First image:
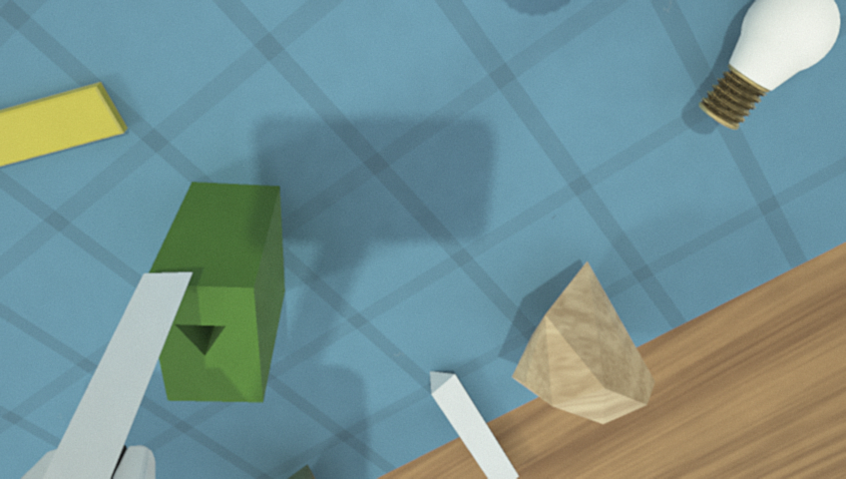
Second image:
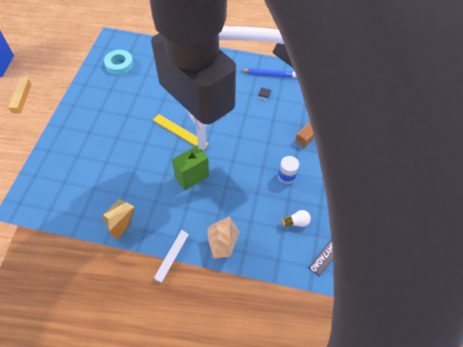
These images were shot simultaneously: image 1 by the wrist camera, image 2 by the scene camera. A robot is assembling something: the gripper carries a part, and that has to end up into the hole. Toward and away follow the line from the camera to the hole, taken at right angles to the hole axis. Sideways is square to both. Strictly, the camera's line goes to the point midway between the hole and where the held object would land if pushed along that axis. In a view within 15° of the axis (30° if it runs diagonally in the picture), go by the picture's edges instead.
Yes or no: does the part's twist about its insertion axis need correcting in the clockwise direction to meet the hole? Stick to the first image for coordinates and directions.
Yes
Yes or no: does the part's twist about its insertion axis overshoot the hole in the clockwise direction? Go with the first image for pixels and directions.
No
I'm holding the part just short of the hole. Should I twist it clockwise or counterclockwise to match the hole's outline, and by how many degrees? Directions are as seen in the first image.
Clockwise, 5.4 degrees.
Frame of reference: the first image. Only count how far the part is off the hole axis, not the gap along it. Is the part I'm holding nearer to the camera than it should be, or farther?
It's nearer than it should be.
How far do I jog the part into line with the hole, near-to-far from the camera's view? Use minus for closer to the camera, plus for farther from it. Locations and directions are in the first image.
+17 mm
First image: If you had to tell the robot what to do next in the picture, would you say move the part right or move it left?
I'd say move it right.
